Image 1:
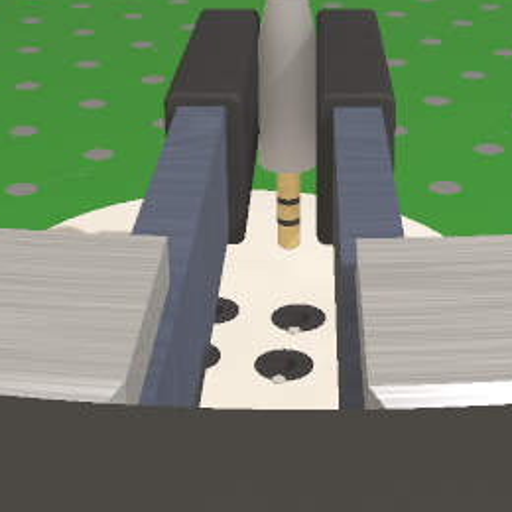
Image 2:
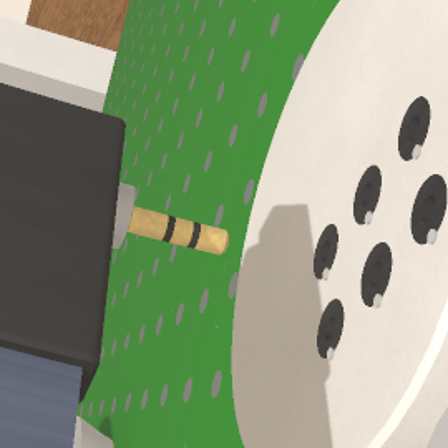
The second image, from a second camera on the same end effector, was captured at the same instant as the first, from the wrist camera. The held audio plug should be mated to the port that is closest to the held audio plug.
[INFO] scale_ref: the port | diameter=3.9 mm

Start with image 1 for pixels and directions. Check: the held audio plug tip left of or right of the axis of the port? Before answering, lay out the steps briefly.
Tip at (289, 245), port at (283, 364)
Gap along the axis ≈ 23.4 mm
Pushed straight in, it lands at (290, 370)
Its miss has a component of 6.4 px right
Scale that way ≈ 6.19 px/mm
Offset = 6.4 / 6.19 = 1.0 mm
So: right

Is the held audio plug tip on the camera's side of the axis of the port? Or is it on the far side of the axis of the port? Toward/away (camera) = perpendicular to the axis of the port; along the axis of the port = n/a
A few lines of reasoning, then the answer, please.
Image 1: tip at (289, 245), port at (283, 364)
Image 2: tip at (226, 243), port at (376, 274)
Let g be the gap along the axis, d the offset away from image 1's camera, and s the offset to the right in image 1
s ≈ 1.0 mm
In image 1 it looks 18.4 mm out along the axis: 0.83 g + 0.56 d = 18.4
In image 2 it looks 0.4 mm across the axis (down is positive): -0.65 d - 0.76 s = 0.4
Solving: g = 23.4 mm, d = -1.8 mm
So: camera's side
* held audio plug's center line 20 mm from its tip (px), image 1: (287, 124)
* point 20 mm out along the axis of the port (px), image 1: (282, 259)
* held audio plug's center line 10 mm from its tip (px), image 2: (154, 225)
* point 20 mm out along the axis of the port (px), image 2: (246, 245)
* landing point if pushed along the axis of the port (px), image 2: (381, 278)
